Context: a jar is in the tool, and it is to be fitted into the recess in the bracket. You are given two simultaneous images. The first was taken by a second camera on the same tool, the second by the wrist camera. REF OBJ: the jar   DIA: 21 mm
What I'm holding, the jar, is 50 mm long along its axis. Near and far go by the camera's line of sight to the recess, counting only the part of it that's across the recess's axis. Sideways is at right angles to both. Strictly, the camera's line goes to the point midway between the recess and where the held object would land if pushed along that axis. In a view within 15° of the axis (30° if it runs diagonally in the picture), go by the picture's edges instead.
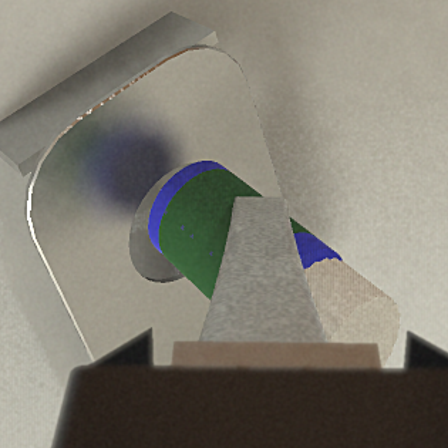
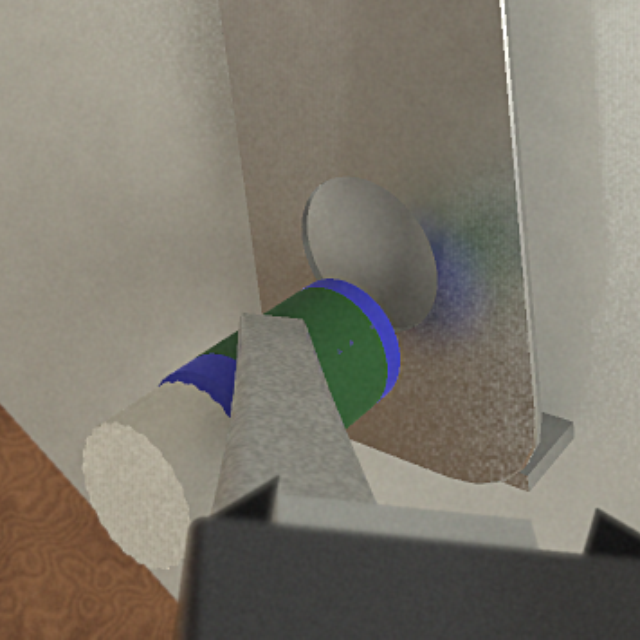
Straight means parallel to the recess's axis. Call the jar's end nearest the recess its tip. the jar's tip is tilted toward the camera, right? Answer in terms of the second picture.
no
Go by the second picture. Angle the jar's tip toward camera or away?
toward
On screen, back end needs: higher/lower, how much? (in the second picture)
Lower, 1.5°
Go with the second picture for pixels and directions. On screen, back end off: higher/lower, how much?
Higher, 1.5°
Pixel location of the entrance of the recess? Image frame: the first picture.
(182, 222)
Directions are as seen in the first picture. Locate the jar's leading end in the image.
(185, 202)
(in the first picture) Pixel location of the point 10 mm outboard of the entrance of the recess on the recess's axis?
(210, 242)
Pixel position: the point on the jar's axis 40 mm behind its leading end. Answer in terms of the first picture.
(316, 314)
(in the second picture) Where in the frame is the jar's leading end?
(352, 335)
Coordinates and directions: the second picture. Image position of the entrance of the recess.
(366, 254)
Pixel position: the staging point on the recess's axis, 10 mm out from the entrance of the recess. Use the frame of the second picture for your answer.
(330, 280)
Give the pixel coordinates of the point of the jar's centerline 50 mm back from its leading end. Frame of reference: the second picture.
(137, 493)
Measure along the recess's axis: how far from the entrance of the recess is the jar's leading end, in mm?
7.4 mm
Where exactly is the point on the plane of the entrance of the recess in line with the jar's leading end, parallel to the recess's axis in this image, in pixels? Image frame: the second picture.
(377, 315)
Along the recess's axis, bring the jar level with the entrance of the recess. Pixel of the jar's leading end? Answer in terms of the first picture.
(165, 188)
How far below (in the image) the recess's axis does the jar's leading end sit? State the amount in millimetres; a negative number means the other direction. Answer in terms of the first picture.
-3.6
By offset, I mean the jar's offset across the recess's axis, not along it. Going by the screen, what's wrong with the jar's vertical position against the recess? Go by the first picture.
It's high
